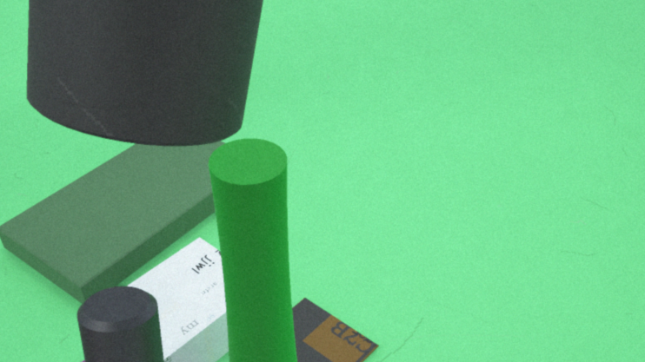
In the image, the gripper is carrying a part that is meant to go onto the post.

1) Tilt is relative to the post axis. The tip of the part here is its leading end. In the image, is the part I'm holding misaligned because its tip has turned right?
No
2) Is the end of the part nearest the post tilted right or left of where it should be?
left
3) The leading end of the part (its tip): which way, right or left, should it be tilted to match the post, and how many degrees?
Right, 11°
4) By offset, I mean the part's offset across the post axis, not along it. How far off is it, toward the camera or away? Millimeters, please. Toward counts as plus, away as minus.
+2.5 mm
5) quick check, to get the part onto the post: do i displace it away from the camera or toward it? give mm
away from the camera, 2.5 mm
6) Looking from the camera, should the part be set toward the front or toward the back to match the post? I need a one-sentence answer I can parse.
It should be set toward the back.
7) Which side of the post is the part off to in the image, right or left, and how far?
Right, 3.2 mm
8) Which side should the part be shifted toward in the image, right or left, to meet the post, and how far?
Left, 3.2 mm
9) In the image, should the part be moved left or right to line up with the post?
Left
